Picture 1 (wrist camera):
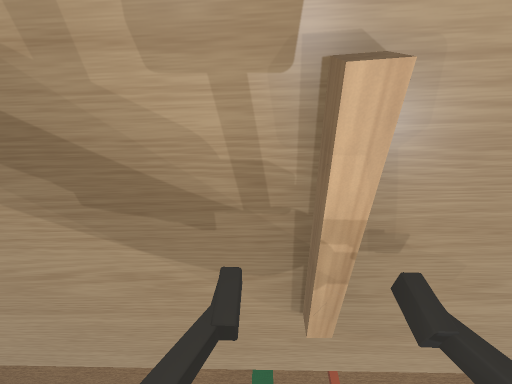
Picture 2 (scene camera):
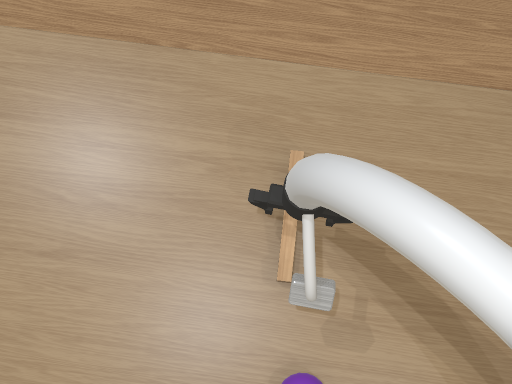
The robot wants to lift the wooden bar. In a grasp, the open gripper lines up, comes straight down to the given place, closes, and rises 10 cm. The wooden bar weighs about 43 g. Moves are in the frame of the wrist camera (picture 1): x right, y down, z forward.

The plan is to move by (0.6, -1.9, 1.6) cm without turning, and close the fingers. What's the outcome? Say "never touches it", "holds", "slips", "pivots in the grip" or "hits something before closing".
holds

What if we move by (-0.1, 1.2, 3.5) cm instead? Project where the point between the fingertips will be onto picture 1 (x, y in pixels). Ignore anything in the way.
(301, 275)

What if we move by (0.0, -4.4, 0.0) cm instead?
(318, 189)

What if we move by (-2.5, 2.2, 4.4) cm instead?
(264, 285)

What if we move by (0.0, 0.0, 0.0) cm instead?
(318, 278)

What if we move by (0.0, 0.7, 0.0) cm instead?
(318, 292)

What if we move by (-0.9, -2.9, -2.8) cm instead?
(314, 228)
